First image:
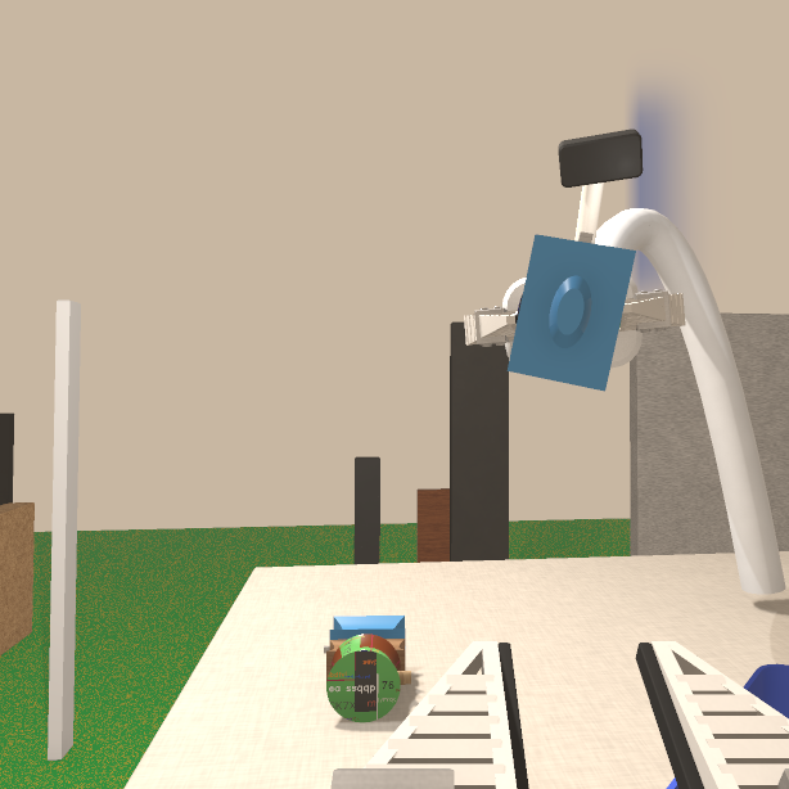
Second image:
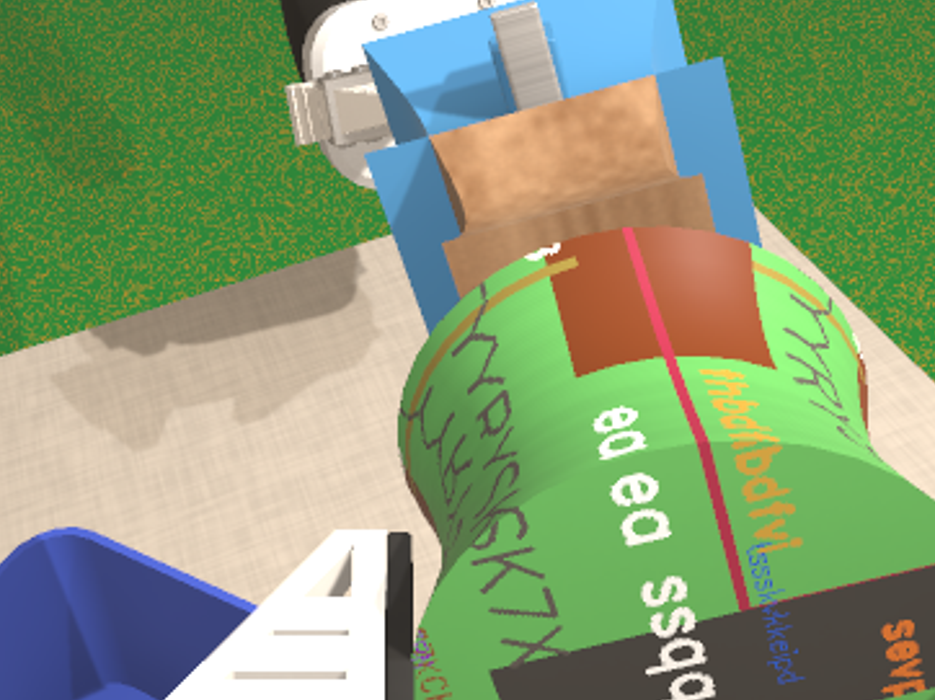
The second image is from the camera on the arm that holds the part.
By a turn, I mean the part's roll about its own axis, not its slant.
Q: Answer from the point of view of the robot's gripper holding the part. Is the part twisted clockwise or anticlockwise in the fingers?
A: Anticlockwise
